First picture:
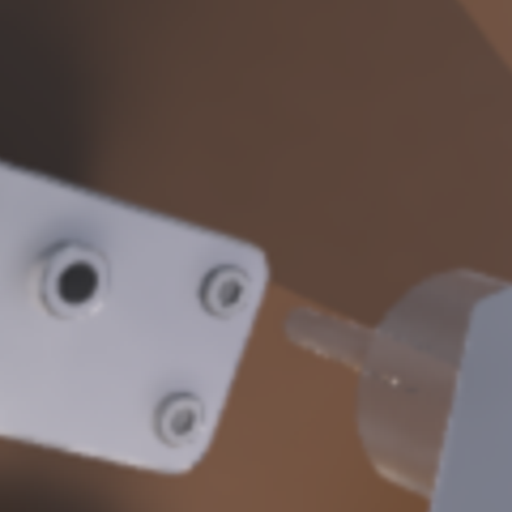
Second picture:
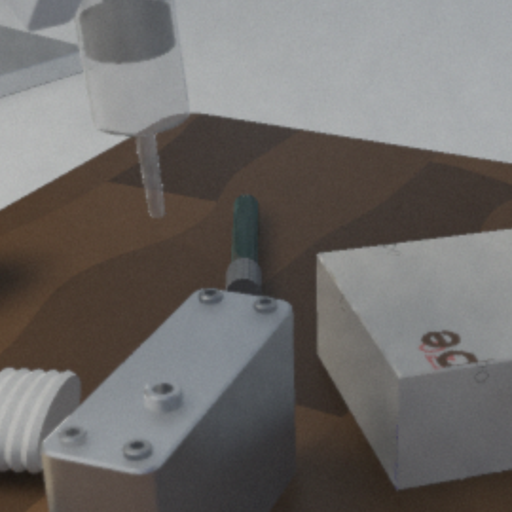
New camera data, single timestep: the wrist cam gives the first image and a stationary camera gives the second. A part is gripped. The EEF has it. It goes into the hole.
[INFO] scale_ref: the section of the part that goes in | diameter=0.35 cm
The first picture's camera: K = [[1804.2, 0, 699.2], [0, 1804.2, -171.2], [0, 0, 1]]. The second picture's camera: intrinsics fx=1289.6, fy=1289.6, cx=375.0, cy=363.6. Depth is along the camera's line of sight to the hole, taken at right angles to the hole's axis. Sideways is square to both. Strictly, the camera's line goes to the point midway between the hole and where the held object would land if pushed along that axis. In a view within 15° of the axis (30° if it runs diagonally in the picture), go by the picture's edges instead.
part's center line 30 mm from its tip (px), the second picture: [131, 55]
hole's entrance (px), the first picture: [77, 283]
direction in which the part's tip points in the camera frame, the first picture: [-0.74, -0.04, 0.67]
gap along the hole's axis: 38 mm
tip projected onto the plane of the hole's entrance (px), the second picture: [171, 393]
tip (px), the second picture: [157, 214]
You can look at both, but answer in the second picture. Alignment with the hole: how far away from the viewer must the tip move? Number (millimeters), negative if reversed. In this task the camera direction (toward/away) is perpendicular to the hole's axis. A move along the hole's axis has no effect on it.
2
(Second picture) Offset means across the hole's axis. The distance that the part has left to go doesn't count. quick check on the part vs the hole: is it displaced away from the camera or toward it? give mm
toward the camera, 2 mm
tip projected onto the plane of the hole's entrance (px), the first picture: [95, 262]
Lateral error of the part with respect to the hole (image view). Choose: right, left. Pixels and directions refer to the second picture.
Right
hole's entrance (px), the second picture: [163, 388]
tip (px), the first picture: [297, 324]
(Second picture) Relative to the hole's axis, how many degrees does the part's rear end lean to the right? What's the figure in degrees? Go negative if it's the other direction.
-4
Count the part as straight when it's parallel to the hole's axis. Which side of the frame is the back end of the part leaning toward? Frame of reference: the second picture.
Left
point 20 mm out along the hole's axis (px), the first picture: [175, 315]
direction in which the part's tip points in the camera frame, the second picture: [0.05, 0.83, 0.56]
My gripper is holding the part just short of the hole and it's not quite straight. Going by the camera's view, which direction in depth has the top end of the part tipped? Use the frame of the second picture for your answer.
Toward the camera
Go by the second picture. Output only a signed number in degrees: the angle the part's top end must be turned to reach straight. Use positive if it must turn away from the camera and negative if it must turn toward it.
4
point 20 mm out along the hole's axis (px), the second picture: [155, 298]
